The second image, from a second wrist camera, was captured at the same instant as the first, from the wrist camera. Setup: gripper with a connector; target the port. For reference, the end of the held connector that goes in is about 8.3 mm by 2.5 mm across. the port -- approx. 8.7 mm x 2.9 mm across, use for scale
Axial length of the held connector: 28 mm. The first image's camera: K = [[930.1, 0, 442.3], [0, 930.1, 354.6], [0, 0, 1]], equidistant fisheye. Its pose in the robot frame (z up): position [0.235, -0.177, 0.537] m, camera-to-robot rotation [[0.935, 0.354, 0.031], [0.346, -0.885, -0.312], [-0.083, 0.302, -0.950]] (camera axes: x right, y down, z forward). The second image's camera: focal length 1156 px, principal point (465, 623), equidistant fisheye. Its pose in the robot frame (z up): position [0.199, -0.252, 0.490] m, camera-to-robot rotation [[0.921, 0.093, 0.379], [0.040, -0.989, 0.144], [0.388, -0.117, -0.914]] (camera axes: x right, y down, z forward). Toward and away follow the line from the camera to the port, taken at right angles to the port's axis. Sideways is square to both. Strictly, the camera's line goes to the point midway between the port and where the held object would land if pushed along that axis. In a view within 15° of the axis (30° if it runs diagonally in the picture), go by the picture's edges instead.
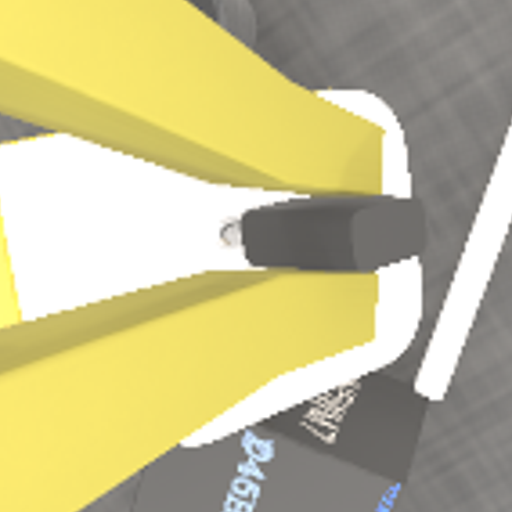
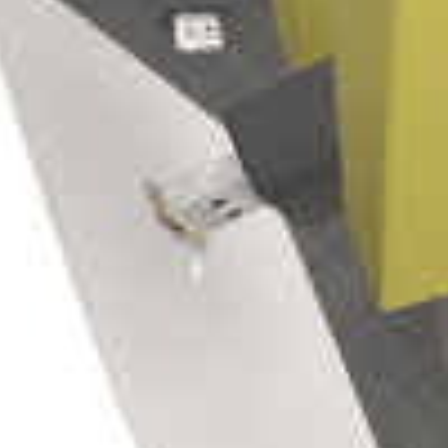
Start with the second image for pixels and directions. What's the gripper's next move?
It's lined up and straight, so slide it straight in.

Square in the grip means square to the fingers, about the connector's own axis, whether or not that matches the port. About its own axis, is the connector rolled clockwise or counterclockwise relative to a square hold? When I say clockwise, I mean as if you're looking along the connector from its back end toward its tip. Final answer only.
counterclockwise
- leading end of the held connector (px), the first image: (246, 230)
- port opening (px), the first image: (244, 229)
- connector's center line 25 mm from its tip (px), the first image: (371, 233)
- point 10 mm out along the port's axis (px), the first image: (290, 230)
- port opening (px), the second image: (176, 217)
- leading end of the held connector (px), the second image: (182, 214)
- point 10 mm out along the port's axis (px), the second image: (295, 158)
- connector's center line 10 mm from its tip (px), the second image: (301, 154)
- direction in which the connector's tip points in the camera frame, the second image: [-0.91, 0.36, 0.20]
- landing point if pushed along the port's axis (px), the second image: (176, 217)
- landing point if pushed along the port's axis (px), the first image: (244, 230)
